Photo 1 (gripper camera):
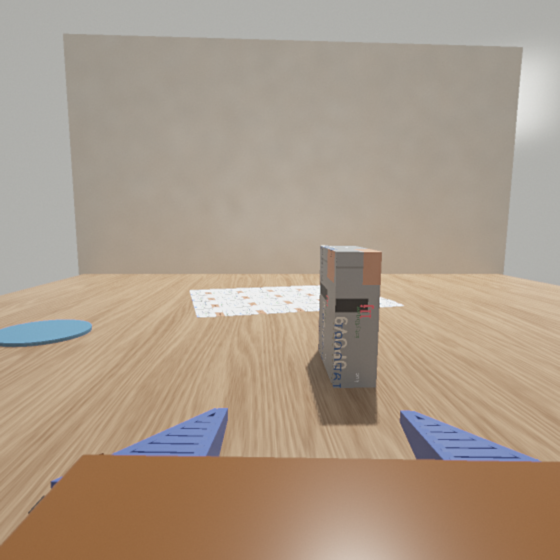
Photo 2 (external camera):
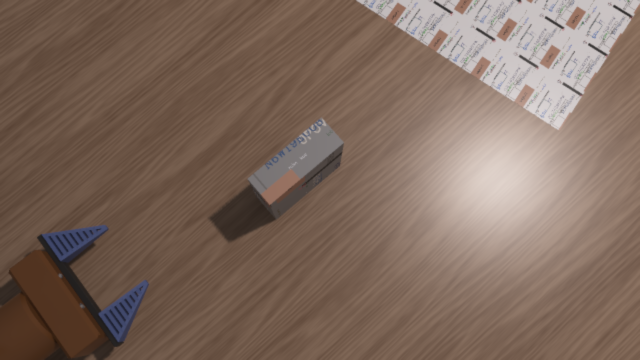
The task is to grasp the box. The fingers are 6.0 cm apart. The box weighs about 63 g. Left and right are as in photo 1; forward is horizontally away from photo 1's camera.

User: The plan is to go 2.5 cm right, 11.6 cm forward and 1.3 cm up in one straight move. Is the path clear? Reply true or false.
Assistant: true
